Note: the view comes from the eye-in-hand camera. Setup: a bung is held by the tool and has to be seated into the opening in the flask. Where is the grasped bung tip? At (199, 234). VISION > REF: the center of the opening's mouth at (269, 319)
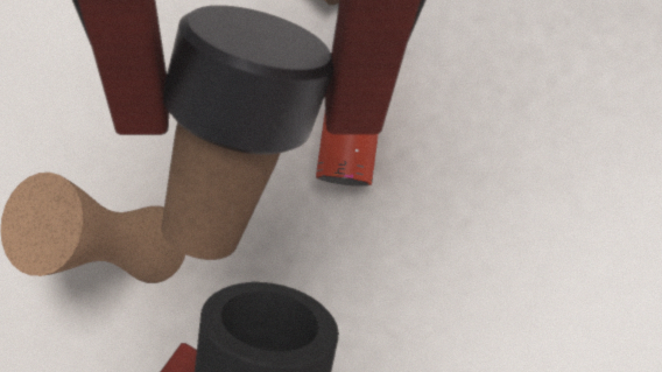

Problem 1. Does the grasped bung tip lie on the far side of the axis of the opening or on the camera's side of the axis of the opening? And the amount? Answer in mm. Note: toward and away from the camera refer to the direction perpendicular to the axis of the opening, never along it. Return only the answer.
2.3 mm to the far side
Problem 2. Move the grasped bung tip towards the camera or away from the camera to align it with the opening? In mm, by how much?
2.3 mm towards
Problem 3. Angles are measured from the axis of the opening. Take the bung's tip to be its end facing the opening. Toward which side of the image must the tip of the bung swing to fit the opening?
Right
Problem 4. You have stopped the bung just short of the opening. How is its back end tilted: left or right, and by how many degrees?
Right, 9°
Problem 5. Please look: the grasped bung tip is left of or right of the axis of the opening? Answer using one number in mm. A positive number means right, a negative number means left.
-12.8
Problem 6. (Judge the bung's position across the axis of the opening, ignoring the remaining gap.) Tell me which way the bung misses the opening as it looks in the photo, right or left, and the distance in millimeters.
Left, 12.8 millimeters
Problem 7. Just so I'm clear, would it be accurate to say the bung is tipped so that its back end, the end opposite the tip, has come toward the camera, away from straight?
Yes
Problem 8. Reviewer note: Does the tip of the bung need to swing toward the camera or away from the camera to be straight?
The tip needs to swing 6° toward the camera.
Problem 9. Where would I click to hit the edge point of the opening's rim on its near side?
(268, 350)
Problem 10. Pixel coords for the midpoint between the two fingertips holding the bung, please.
(246, 114)
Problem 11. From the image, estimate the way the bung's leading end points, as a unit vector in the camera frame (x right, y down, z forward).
[-0.23, 0.82, 0.53]
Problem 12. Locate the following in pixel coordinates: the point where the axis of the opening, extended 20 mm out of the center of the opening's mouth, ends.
(287, 210)
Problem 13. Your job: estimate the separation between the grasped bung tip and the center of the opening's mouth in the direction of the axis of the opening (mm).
12.6
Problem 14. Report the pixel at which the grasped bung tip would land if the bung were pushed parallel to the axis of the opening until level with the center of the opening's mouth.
(192, 300)
